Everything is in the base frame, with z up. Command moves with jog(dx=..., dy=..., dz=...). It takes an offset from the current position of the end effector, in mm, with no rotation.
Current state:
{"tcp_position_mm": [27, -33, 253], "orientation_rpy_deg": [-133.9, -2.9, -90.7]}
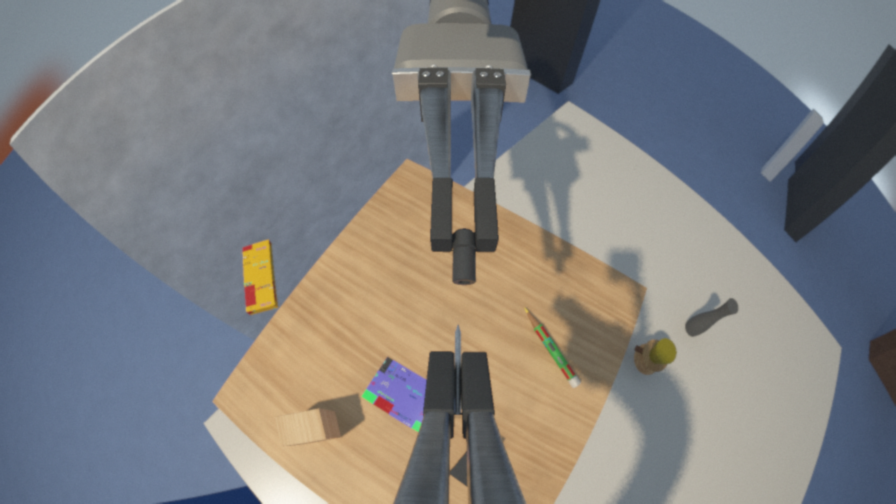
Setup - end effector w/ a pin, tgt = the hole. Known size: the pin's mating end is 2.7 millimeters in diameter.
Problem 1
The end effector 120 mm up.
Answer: jog(dx=0, dy=0, dz=120)
